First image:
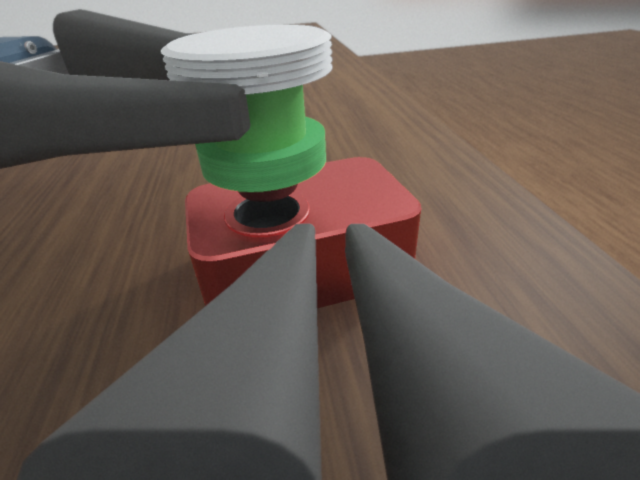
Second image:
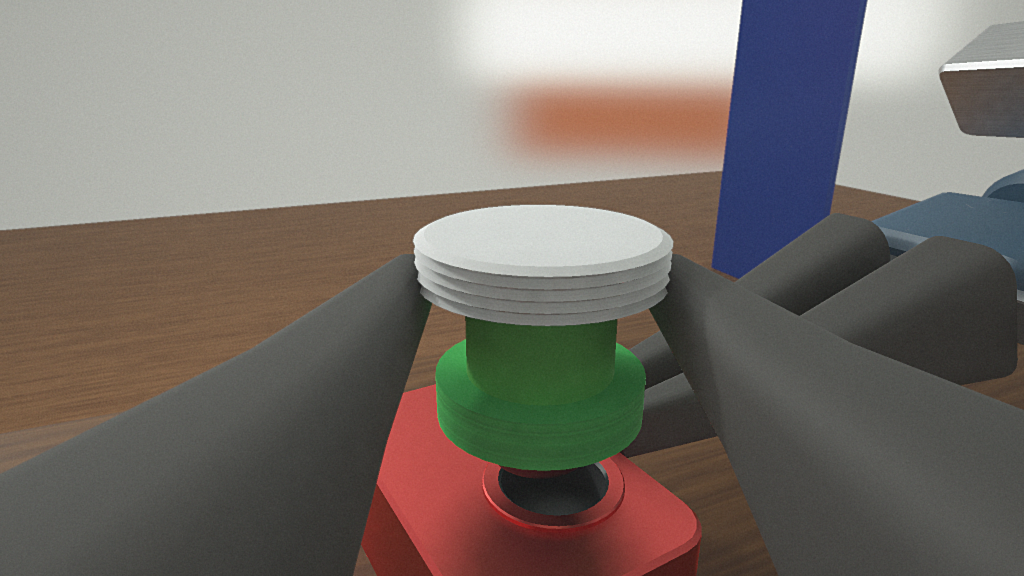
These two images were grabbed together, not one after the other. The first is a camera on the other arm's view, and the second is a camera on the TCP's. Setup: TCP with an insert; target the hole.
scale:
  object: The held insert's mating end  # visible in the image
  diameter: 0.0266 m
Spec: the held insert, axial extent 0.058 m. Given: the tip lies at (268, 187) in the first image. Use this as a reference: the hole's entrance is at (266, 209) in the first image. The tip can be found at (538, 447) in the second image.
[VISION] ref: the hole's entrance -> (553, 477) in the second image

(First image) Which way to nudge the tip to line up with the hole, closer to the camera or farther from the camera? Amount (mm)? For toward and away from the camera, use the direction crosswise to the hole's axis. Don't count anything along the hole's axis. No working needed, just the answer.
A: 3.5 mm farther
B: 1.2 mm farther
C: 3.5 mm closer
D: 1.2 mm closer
C
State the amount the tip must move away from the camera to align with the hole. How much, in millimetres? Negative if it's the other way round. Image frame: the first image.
-3.5
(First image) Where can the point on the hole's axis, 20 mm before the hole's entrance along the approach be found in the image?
(260, 167)
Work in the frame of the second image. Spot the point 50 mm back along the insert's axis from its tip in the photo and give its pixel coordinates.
(541, 263)
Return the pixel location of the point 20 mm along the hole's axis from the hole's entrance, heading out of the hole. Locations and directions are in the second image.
(555, 411)
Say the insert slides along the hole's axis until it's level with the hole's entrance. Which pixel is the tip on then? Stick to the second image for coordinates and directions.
(538, 476)
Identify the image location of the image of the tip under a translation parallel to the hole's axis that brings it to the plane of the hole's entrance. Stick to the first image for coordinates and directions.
(270, 204)
